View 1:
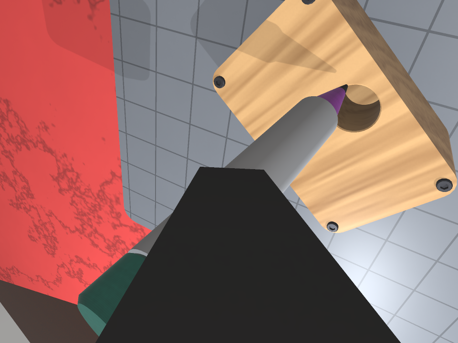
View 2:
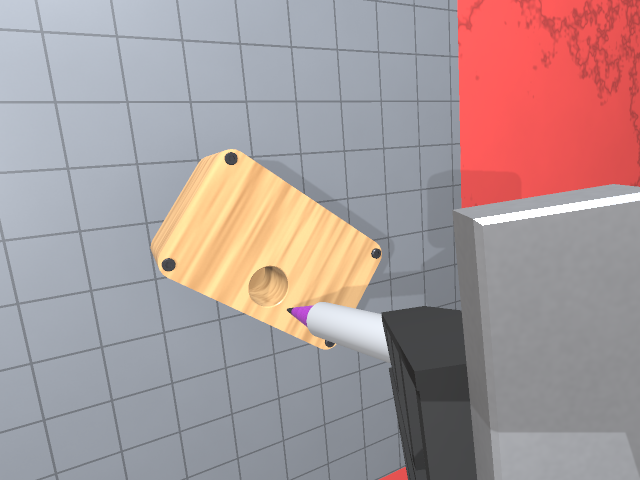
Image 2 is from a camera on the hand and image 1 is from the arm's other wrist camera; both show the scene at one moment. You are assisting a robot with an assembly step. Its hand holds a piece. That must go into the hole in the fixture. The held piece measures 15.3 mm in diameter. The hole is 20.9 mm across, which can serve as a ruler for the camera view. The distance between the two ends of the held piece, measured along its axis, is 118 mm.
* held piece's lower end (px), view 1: (346, 86)
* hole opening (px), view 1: (353, 108)
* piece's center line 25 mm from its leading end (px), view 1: (322, 110)
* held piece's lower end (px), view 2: (288, 309)
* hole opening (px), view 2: (269, 286)
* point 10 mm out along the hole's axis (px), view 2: (276, 291)
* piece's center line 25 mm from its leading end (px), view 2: (314, 317)
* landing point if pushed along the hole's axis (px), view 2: (281, 305)
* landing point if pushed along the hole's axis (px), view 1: (349, 80)
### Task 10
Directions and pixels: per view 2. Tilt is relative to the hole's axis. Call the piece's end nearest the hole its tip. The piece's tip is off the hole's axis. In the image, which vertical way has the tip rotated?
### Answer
Down
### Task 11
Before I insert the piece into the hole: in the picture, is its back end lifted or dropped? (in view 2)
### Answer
Lifted
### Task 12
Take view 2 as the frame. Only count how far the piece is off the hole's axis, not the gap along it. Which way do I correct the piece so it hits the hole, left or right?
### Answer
left
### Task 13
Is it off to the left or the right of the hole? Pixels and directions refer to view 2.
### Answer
right
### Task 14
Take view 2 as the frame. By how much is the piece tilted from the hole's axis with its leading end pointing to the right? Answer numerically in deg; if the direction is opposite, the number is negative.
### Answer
-6.5
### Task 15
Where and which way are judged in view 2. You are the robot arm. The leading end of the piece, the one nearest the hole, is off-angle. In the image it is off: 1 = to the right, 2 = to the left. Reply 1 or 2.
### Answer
2
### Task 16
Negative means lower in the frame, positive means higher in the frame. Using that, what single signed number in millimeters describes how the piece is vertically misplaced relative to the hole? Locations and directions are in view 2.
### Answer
-10.5 mm
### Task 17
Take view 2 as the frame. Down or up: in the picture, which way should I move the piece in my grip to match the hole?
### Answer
up
